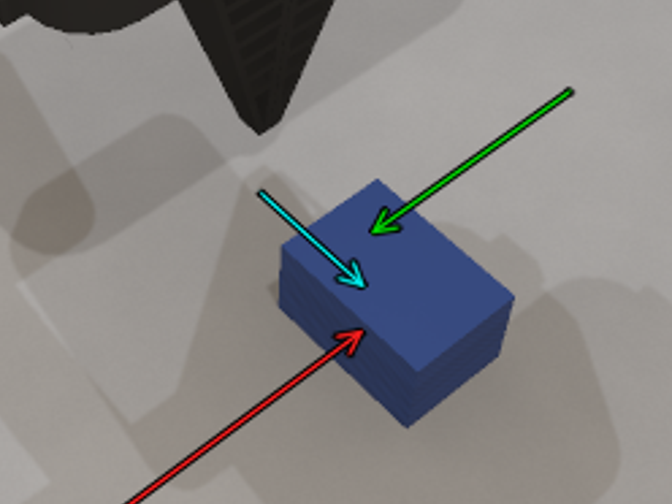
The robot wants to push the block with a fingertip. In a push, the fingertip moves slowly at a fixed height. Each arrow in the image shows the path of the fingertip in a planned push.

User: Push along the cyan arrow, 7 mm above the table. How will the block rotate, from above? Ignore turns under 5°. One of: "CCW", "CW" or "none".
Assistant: none
